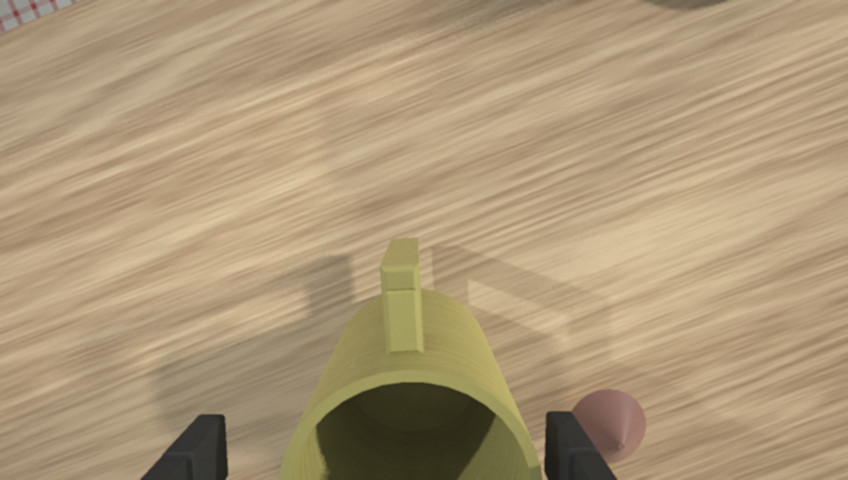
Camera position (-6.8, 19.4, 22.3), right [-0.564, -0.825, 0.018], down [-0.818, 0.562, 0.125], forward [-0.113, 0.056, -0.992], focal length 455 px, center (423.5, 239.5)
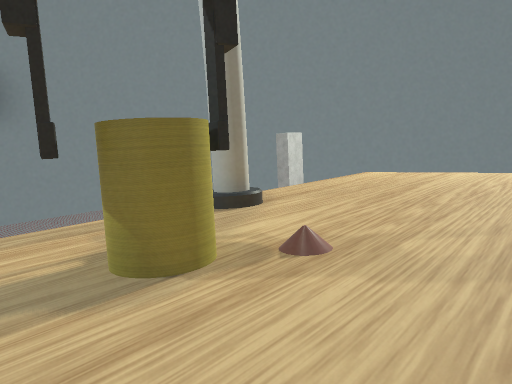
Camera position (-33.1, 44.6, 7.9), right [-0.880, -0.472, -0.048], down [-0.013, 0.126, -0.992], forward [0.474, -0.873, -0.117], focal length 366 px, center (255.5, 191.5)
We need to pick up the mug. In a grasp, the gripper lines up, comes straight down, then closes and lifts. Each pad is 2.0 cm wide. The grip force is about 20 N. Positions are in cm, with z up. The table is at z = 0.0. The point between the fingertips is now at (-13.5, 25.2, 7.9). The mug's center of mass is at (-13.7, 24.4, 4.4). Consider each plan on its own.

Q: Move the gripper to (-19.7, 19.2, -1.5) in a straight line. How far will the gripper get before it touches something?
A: About 3.6 cm

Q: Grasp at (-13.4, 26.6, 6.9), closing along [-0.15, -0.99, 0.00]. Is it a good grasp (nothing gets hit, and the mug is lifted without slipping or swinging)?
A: No.

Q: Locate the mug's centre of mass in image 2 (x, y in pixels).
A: (157, 200)
